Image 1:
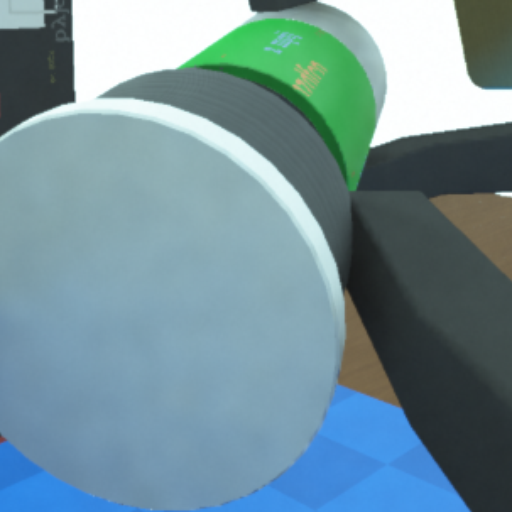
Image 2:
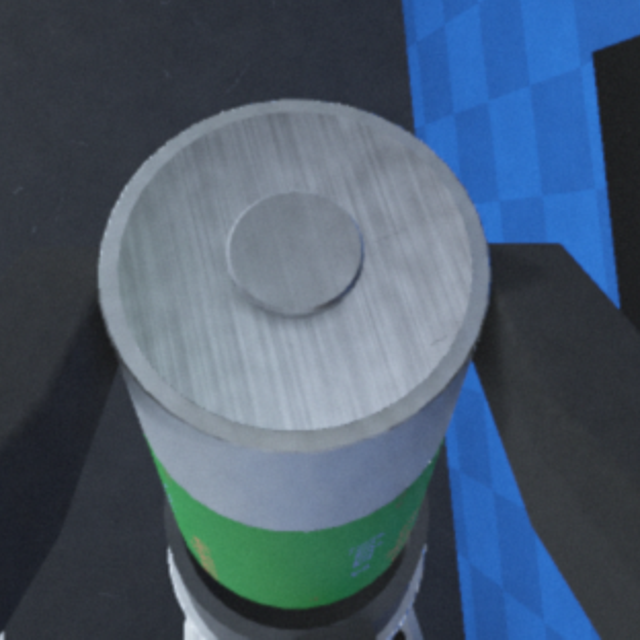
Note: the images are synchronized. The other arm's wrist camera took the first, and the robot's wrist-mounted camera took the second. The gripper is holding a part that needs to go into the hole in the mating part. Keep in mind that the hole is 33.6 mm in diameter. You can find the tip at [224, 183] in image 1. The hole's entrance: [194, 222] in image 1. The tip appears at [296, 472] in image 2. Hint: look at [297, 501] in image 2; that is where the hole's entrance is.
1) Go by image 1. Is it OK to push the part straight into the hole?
Yes. It's lined up and straight, so push it straight in.
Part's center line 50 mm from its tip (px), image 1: [292, 94]
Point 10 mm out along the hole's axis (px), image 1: [216, 193]
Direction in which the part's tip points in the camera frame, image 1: [-0.33, 0.24, -0.91]
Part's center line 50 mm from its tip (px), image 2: [295, 311]
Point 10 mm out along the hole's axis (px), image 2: [296, 480]
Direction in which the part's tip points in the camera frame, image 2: [-0.02, 0.57, 0.82]
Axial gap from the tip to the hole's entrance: 14 mm
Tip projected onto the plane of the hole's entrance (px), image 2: [297, 501]
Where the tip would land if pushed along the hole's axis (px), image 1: [194, 222]
